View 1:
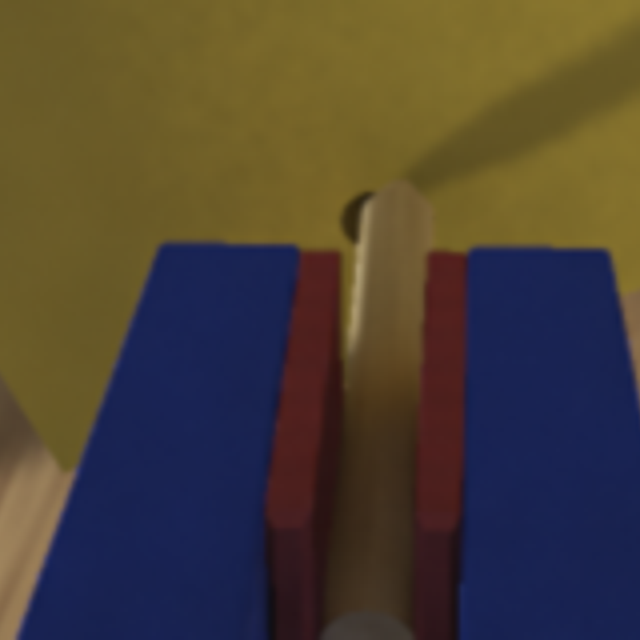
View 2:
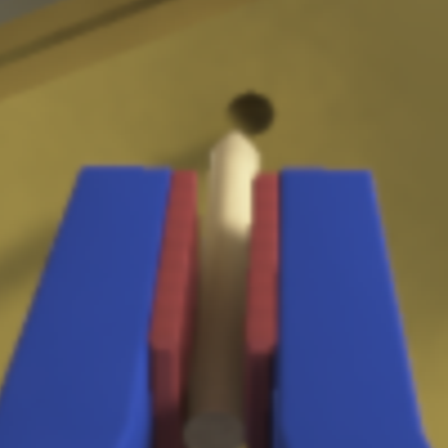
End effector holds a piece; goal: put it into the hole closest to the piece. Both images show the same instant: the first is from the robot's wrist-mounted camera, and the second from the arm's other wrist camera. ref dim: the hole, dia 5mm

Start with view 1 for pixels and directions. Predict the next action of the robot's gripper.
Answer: Tilt the piece's tail end 3° away from the camera, pivoting on its tip. Shift the piece 1.2 mm left and 2.9 mm away from the camera. Then guide it straight in.
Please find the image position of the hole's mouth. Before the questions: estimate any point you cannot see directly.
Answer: (378, 222)
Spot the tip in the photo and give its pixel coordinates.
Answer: (400, 191)
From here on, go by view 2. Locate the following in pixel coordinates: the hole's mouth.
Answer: (250, 114)
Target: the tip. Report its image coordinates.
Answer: (235, 140)
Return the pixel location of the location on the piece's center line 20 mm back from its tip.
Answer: (225, 280)
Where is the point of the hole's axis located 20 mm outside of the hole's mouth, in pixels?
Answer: (247, 242)
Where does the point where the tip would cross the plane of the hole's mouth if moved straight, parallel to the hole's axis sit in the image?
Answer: (235, 138)
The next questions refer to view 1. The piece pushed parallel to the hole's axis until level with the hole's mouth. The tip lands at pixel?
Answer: (400, 188)
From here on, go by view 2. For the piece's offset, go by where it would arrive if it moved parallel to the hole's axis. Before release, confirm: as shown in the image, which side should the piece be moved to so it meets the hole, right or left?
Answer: Right
